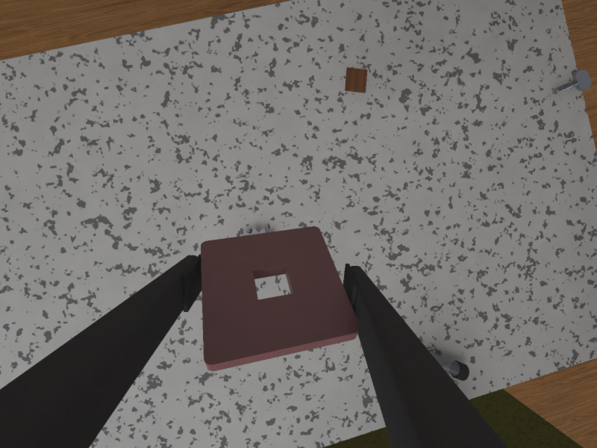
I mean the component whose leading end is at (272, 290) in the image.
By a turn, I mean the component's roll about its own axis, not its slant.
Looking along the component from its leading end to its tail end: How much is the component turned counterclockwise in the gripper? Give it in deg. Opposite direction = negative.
-16.1
